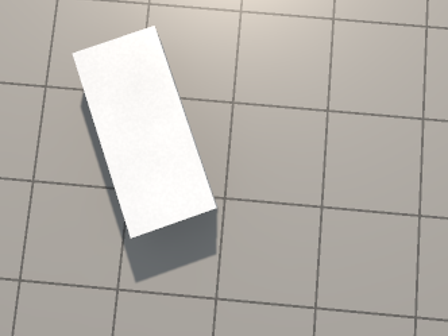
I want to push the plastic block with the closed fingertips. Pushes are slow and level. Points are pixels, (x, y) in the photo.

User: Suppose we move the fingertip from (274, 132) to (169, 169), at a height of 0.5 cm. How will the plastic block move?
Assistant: It slides, and turns clockwise by about 35° (seen from above).
